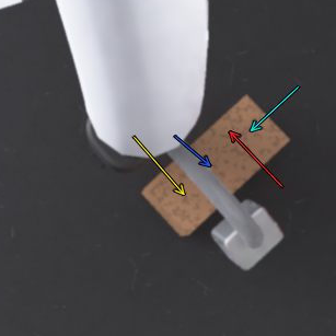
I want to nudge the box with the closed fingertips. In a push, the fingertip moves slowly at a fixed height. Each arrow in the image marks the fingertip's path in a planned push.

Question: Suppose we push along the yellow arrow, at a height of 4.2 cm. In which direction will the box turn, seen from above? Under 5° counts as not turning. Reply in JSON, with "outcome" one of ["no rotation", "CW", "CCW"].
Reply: {"outcome": "CCW"}
